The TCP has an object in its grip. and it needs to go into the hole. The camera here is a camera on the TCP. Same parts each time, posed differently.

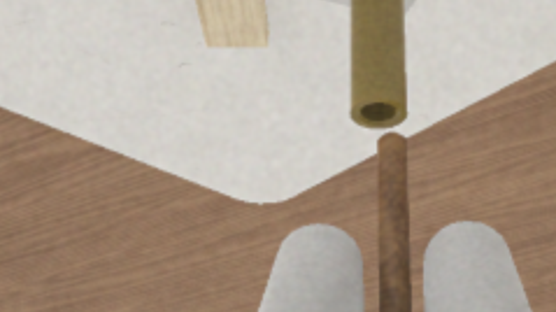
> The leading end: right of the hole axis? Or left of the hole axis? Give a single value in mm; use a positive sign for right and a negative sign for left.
2.1
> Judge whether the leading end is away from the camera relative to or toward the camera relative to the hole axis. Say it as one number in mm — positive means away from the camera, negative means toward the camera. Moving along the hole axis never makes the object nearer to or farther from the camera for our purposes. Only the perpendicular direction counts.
3.4
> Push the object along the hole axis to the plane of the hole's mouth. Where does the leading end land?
(391, 124)

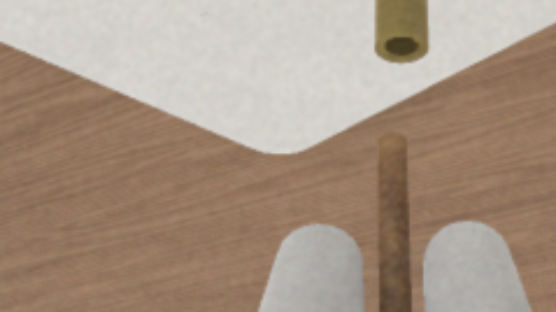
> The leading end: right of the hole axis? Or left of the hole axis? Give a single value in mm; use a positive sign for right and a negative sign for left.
-1.6
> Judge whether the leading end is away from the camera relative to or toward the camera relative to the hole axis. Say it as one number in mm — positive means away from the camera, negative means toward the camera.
0.6
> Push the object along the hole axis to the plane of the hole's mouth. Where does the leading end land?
(392, 50)

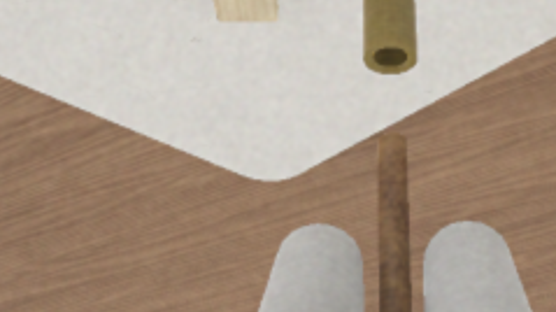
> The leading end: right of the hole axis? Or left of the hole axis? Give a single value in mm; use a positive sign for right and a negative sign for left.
0.0
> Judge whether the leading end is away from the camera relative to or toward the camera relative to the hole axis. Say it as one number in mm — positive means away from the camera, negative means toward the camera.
0.0
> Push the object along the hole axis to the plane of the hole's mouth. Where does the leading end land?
(390, 59)
